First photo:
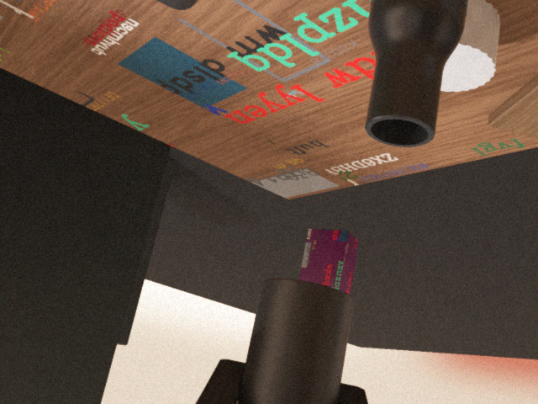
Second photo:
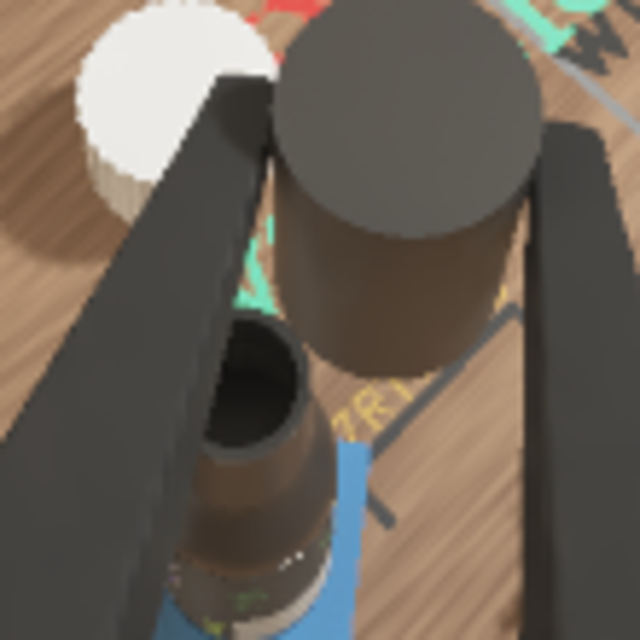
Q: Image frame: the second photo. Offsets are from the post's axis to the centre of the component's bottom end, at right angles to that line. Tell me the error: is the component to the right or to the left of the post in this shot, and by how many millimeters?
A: To the right, 14.5 millimeters

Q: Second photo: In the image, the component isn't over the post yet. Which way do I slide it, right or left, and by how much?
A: Left, 14.5 mm

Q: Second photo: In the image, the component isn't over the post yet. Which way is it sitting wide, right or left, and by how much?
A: Right, 14.5 mm

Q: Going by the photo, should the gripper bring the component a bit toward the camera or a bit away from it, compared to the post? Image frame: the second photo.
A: A bit away from the camera, 2.8 mm.

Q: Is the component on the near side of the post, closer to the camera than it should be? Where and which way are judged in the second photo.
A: Yes

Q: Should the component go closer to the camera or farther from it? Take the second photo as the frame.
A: Farther
